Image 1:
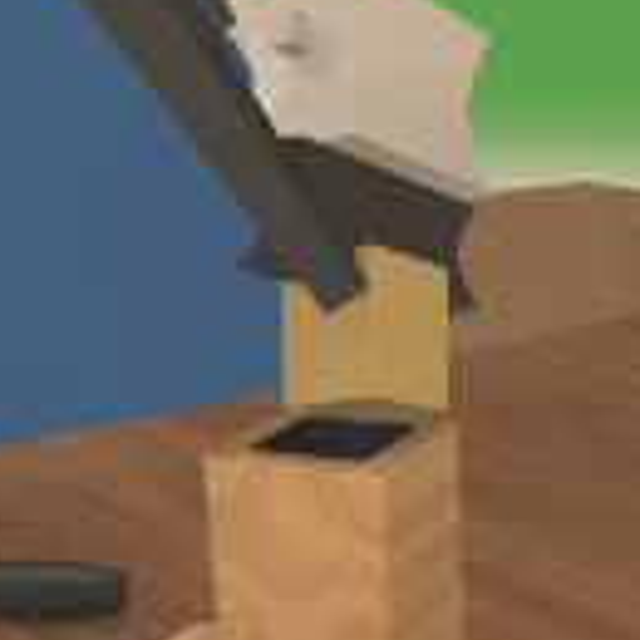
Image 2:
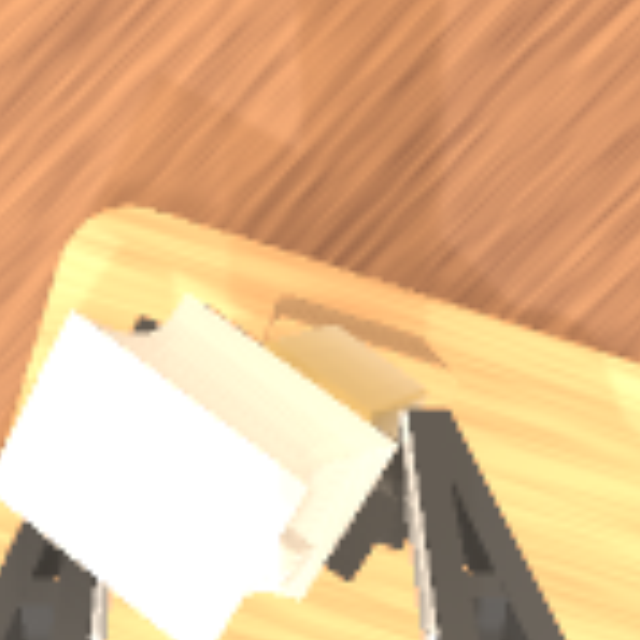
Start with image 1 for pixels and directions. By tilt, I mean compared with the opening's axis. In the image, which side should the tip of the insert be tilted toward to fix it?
Right
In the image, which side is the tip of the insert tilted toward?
Left
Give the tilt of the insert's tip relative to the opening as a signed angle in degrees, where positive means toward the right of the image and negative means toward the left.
-3°
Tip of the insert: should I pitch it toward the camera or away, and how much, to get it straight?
Away, 25°
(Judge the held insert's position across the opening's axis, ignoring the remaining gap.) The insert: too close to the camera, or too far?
Too close
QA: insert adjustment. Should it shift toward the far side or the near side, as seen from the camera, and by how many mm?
Far side, 2.4 mm
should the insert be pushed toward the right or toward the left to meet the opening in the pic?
toward the left
